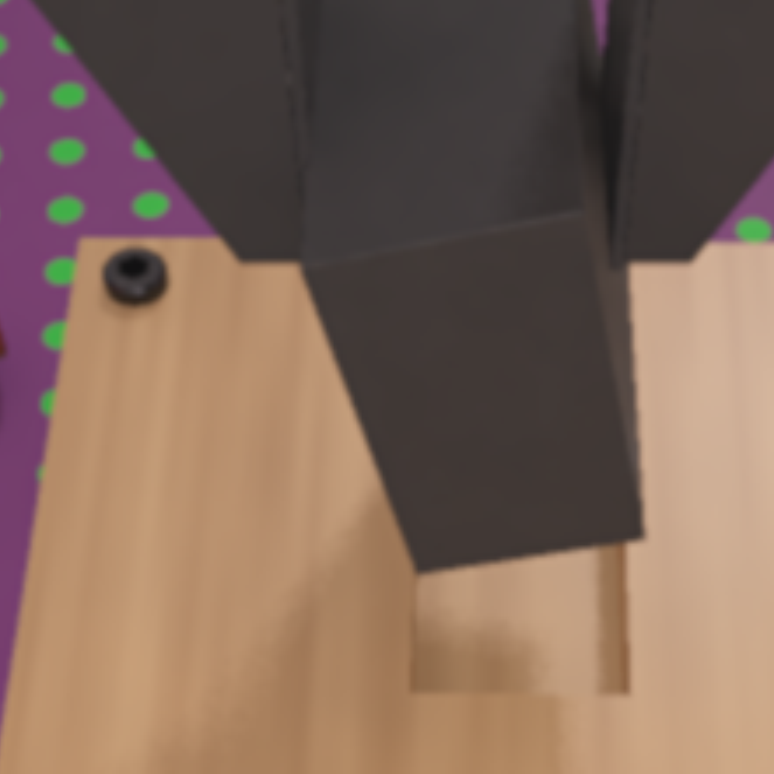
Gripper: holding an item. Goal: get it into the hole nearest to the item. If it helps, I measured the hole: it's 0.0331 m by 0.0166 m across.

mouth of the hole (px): (520, 520)
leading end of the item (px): (526, 384)
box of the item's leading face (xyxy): [416, 208, 646, 577]
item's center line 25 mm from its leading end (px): (443, 54)
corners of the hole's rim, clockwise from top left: (420, 362), (620, 364), (631, 695), (409, 692)
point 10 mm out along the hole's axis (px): (524, 426)
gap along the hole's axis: 13.9 mm
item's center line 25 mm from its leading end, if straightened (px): (541, 51)
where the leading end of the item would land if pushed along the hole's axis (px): (520, 517)

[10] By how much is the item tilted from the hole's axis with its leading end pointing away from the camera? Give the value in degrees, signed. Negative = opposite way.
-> -1

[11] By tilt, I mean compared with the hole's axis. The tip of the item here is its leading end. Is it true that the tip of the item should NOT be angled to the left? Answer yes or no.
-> no

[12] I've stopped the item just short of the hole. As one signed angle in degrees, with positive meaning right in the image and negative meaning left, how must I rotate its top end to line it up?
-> 13°

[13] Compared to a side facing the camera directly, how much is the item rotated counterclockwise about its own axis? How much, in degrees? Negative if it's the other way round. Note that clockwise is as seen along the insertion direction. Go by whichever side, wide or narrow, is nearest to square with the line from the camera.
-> -9
